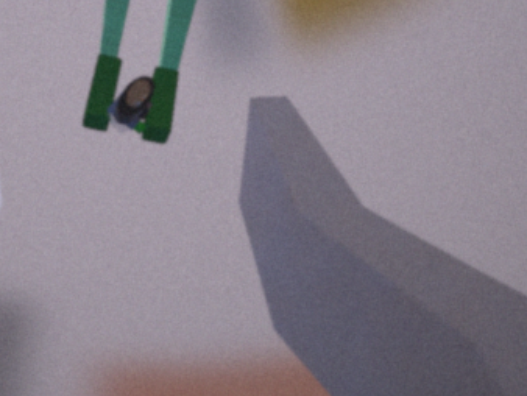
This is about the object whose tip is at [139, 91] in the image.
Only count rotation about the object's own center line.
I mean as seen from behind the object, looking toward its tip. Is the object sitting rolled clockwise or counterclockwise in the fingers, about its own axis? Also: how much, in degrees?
Counterclockwise, 26.7°
